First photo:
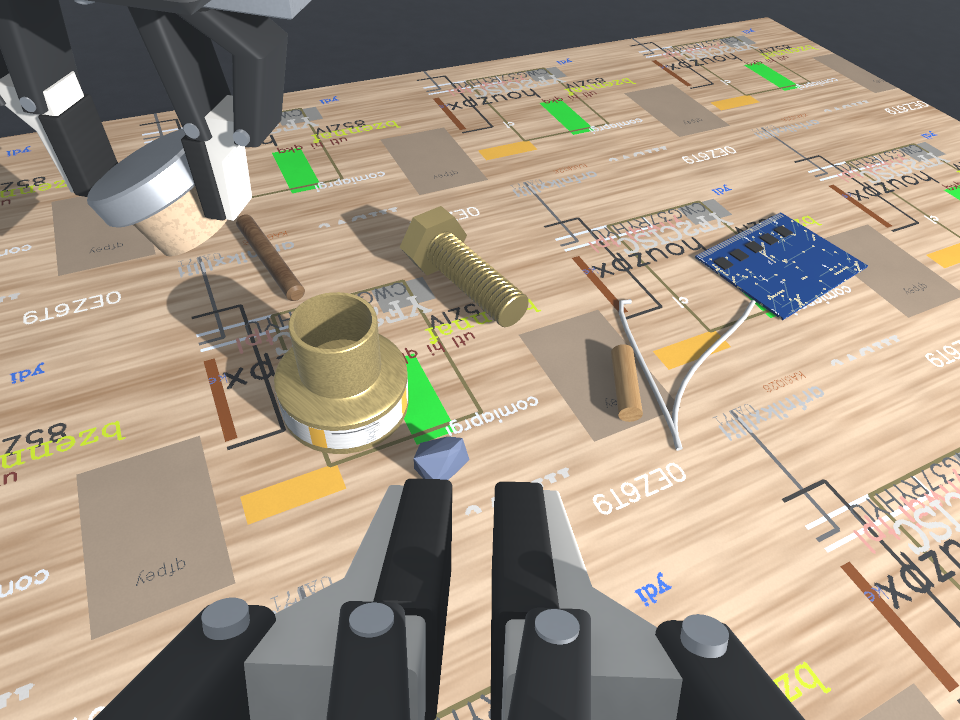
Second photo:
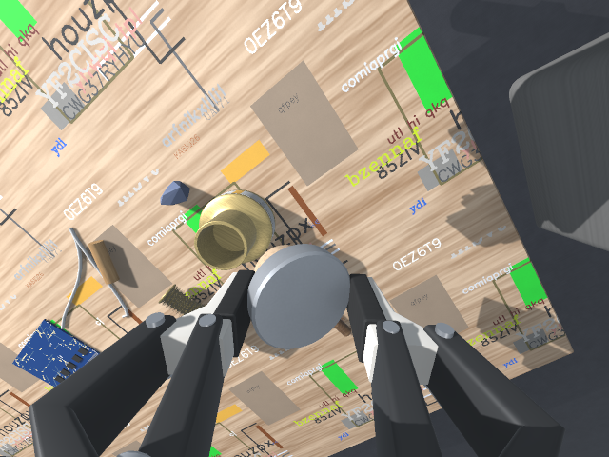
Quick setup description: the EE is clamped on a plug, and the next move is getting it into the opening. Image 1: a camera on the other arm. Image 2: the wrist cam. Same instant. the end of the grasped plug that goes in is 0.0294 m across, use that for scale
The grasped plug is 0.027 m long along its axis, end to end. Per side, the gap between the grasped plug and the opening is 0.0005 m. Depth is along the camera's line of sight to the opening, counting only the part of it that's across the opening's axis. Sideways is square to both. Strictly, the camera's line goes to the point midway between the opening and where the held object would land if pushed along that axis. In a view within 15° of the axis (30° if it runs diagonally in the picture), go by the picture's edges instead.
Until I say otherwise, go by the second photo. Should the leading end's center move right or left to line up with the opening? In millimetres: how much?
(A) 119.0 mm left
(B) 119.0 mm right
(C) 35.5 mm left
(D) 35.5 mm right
C
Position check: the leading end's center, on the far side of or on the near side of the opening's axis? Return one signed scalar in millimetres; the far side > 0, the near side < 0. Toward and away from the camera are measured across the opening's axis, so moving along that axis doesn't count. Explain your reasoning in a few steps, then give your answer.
The second photo: leading end at [282, 271], opening at [220, 246]
The first photo: leading end at [196, 230], opening at [333, 320]
Let g be the gap along the axis, d the offset away from the second photo's camera, and s the offset to the right in the second photo
s ≈ 35.5 mm
In the second photo it looks -8.8 mm out along the axis: 0.51 g + 0.84 d - 0.19 s = -8.8
In the first photo it looks -41.3 mm across the axis (right is positive): 0.83 d - 0.56 s = -41.3
Solving: g = 38.5 mm, d = -25.8 mm
=> -25.8
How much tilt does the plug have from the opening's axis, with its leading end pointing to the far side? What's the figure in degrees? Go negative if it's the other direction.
+15
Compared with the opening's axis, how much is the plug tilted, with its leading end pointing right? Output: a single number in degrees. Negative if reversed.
-22
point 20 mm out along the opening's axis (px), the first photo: [327, 282]
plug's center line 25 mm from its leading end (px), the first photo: [145, 170]
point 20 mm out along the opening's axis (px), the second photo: [207, 260]
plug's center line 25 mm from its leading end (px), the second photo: [304, 300]
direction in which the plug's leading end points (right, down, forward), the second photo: [-0.42, -0.28, 0.86]
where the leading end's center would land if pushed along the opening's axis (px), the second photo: [289, 241]
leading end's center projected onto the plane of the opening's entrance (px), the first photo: [222, 309]
